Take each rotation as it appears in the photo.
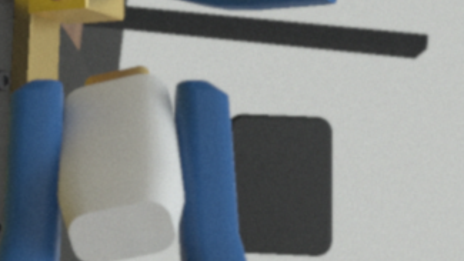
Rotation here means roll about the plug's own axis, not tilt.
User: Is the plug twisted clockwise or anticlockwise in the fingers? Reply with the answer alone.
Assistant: anticlockwise
